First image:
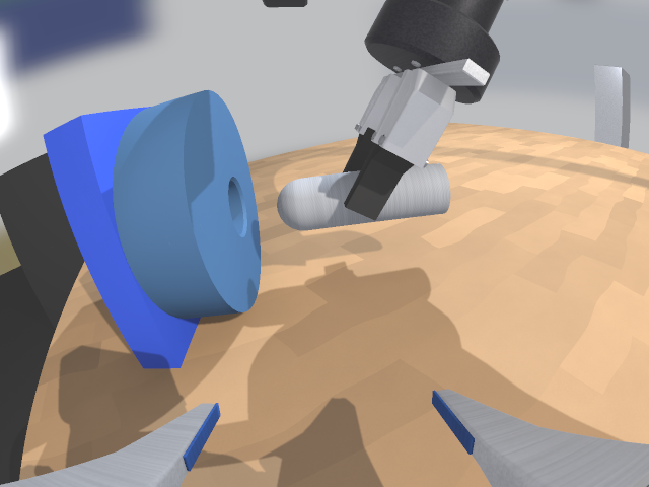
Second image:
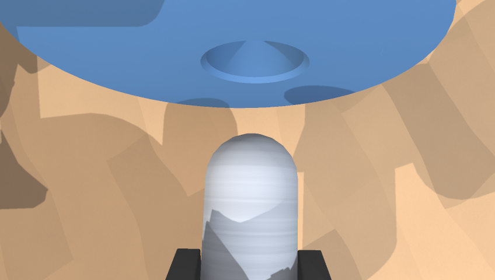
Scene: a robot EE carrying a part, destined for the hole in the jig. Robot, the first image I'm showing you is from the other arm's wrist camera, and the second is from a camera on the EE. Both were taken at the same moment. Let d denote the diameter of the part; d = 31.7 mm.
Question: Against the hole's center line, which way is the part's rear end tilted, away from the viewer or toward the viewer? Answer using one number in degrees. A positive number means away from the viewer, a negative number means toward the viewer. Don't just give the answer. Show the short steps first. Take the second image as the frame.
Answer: If it were straight, the part would be seen about 79° from end-on
It's seen about 80° from end-on
Its rear end leans 80 - 79 = 1° away from the viewer, so its tip points toward the viewer
Answer: 1
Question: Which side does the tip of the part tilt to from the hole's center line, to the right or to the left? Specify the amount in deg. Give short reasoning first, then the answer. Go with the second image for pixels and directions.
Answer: Tip at [252, 134]
30 mm back along its center line: [250, 222]
If it were straight, that would be at [251, 222]
The difference has a component of 1.4 px to the left
At about 2.97 px/mm, that's 1.4 / 2.97 = 0.5 mm
Its rear end leans asin(0.5 / 30) = 1° that way, so its tip points to the right
Answer: 1 degree right
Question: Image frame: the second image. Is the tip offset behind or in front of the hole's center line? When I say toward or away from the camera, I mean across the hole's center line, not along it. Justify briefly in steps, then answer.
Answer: The second image: tip at [252, 134], hole at [254, 65]
The first image: tip at [277, 208], hole at [238, 206]
Let g be the gap along the axis, d the offset away from the second image's camera, and s the offset to the right in the second image
s ≈ -0.5 mm
In the second image it looks 23.9 mm out along the axis: 0.92 g + 0.38 d = 23.9
In the first image it looks 4.9 mm across the axis (down is positive): 0.95 d - 0.3 s = 4.9
Solving: g = 23.9 mm, d = 5.0 mm
Answer: behind
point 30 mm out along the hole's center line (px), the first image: [286, 198]
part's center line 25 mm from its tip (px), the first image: [318, 202]
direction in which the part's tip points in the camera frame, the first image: [-0.99, 0.13, 0.02]
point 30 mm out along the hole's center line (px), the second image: [253, 150]
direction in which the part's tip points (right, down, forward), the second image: [0.03, -0.99, 0.16]
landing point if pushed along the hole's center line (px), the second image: [253, 70]
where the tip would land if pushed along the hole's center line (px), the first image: [240, 214]
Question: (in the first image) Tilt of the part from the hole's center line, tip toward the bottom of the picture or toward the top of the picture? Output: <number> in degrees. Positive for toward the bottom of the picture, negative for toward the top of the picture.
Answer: -1
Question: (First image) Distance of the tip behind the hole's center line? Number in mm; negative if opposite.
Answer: 1.1
